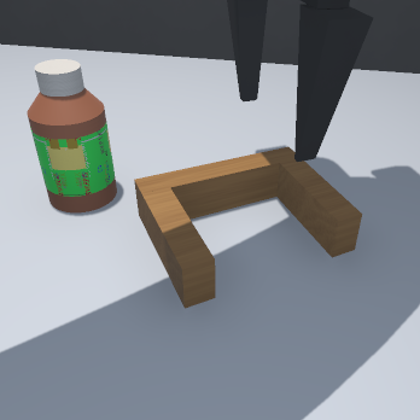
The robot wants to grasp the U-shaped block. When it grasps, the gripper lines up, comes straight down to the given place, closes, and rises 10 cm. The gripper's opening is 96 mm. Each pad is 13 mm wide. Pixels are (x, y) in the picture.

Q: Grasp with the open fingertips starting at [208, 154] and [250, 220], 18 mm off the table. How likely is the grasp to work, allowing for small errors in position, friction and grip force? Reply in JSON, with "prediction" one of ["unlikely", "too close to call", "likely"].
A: {"prediction": "likely"}
